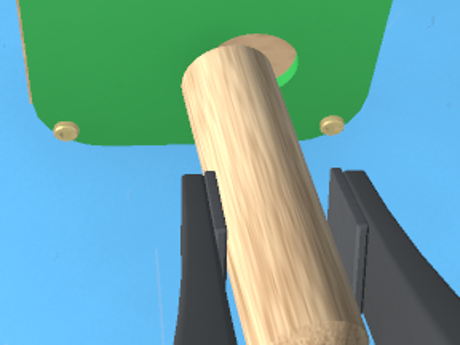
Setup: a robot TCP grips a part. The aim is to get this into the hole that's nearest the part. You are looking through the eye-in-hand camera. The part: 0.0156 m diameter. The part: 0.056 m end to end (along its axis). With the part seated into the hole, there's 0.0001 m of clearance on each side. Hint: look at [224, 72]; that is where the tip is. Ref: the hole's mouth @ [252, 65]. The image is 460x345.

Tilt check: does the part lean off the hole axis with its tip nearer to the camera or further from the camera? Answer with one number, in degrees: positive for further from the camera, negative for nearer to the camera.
4.5

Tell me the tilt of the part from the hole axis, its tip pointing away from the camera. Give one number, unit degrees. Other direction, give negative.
4.5

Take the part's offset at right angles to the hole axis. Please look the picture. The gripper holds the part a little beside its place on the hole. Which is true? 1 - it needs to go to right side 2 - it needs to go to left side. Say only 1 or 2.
1

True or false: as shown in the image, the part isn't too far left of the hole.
False

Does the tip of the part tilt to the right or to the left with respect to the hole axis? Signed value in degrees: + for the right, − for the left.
-7.8

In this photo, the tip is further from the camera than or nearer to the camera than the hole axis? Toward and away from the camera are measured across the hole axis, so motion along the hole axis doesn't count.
Nearer

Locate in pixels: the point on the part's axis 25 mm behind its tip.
[258, 183]

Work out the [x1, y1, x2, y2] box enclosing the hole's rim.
[206, 34, 298, 95]

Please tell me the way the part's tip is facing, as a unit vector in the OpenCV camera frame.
[-0.19, -0.66, 0.72]

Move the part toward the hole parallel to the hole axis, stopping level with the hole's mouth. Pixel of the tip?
[223, 62]

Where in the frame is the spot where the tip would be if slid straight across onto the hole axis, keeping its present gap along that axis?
[253, 75]
